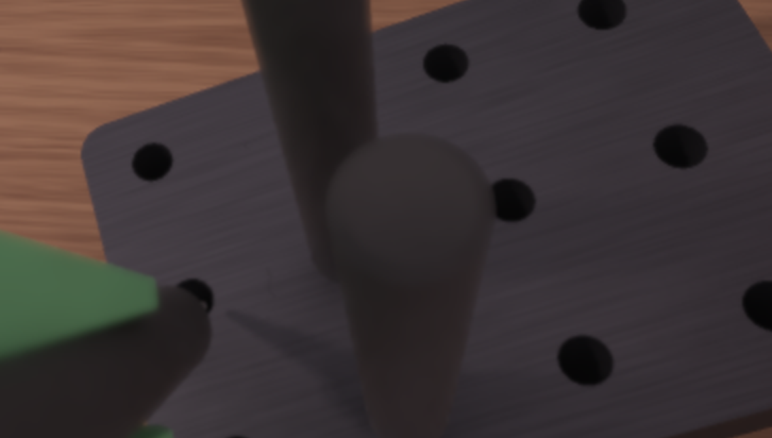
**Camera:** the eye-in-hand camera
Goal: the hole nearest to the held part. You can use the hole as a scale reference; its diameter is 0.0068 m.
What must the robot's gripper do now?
Swing the held part's rear end 21° up in the image, pivoting on its tip. Shift the held part 2.3 mm left and 2.3 mm up in the image. Then guide it straight in.
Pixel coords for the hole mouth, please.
(191, 300)
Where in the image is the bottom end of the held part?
(201, 305)
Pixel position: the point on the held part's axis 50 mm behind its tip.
(123, 361)
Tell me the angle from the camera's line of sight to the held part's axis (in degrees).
11°
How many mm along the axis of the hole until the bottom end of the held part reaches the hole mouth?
4.8 mm
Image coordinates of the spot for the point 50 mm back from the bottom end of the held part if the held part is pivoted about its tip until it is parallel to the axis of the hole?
(111, 173)
